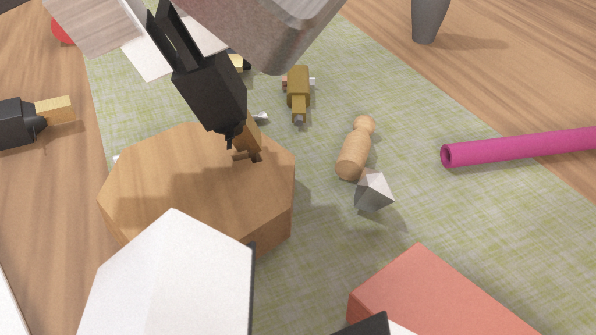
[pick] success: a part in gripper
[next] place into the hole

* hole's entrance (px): (245, 155)
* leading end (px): (250, 146)
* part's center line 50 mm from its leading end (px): (200, 66)
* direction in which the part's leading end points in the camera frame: [0.34, 0.63, 0.70]
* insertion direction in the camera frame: [-0.01, 0.76, 0.64]
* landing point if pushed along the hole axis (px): (250, 151)
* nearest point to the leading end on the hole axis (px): (245, 149)
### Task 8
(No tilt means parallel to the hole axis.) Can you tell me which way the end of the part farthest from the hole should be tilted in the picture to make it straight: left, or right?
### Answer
Right
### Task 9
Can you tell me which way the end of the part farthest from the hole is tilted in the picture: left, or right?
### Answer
Left
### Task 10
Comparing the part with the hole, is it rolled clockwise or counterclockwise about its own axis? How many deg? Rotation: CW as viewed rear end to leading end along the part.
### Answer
clockwise, 17 degrees
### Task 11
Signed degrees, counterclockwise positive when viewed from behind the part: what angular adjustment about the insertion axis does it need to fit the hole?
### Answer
+17
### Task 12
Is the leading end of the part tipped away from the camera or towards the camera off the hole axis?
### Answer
away
